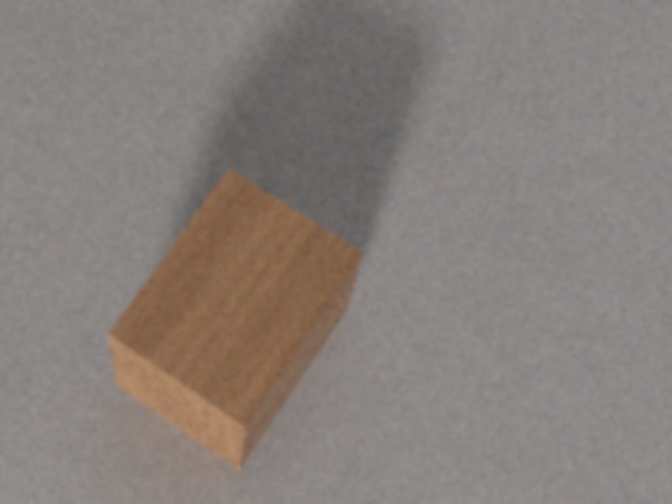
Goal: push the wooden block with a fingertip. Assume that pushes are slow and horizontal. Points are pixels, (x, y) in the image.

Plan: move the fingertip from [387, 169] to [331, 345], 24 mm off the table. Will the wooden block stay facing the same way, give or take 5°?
No
